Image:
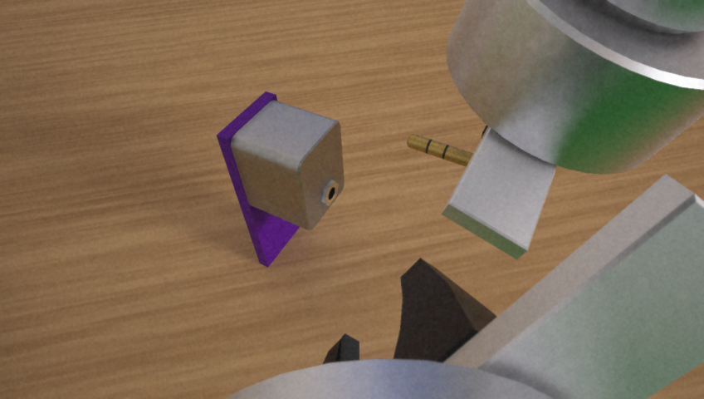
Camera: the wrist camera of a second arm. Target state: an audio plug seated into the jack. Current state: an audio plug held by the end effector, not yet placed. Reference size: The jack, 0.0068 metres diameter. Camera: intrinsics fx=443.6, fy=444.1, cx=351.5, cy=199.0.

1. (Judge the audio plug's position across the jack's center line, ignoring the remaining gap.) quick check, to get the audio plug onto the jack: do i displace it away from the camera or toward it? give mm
away from the camera, 20.1 mm
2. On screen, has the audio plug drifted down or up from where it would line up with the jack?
Up
